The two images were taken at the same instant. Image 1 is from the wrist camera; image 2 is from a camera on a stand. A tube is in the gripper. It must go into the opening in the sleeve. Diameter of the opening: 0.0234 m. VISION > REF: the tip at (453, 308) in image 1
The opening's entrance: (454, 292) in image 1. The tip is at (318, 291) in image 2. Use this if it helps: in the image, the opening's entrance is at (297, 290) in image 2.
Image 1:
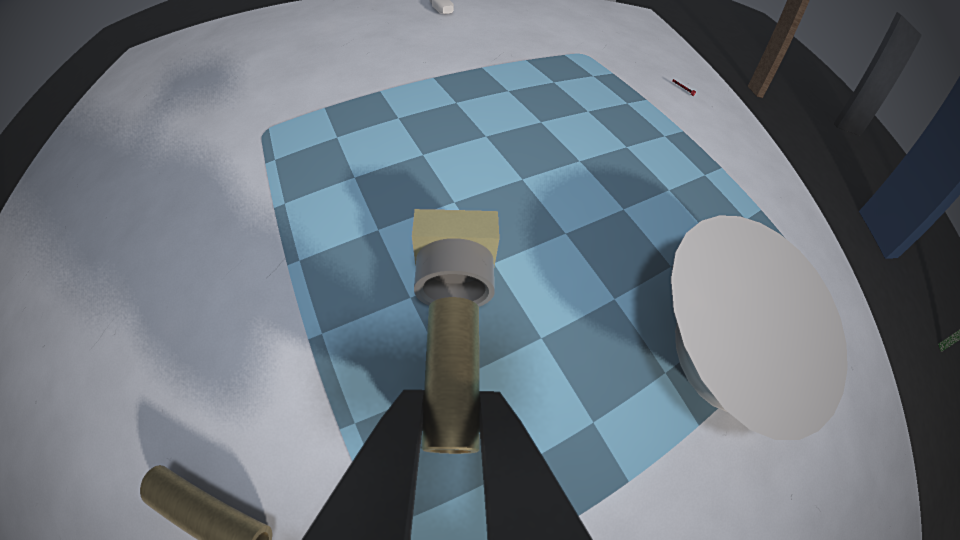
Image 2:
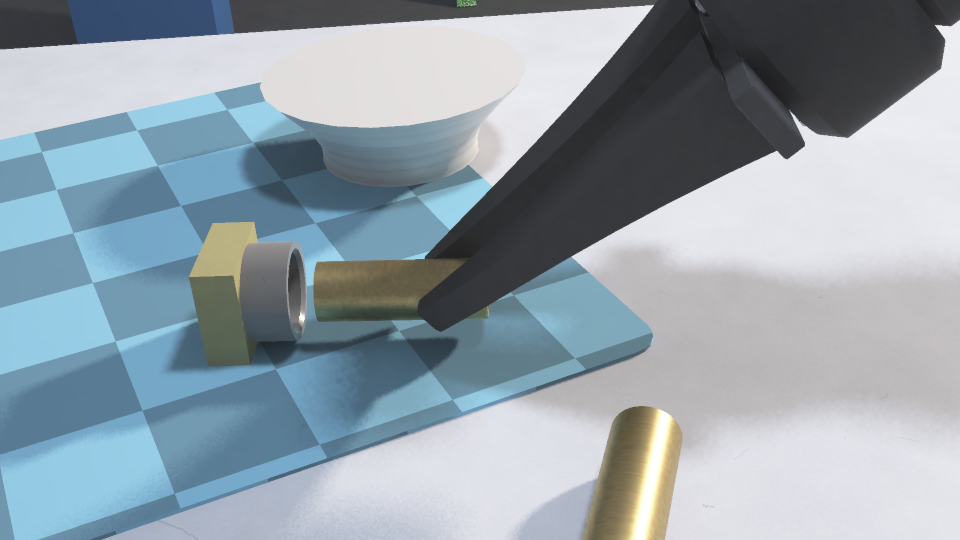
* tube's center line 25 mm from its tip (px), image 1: (452, 374)
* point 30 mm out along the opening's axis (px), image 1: (452, 369)
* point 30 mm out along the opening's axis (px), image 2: (395, 287)
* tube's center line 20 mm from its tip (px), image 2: (384, 290)
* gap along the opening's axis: 6.6 mm
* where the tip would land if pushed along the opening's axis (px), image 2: (297, 292)
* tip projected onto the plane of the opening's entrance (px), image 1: (454, 293)
